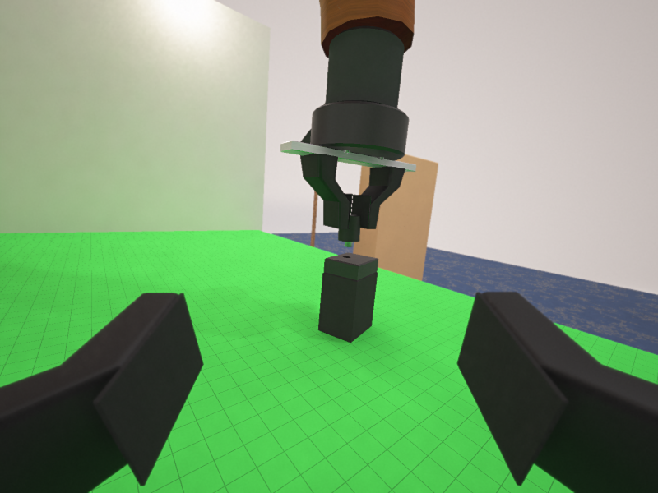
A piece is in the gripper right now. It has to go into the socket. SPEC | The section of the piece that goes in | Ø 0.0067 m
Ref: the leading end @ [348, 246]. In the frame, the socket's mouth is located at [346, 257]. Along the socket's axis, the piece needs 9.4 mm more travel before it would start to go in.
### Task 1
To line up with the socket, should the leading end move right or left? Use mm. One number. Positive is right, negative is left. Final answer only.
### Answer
-1

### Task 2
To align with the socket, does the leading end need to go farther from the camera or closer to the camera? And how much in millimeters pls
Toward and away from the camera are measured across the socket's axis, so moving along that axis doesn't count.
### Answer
Unclear from this view: probably between 7 mm closer and 10 mm farther. A closer look or another angle would help.

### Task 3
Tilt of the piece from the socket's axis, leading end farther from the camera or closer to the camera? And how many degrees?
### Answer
Hard to tell from this view: probably between 6.0° closer and 25.0° farther. I'd look again from closer, or from another side.
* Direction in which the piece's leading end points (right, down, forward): [-0.04, 0.98, 0.18]
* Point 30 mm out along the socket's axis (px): [350, 221]
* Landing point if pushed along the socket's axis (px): [347, 257]
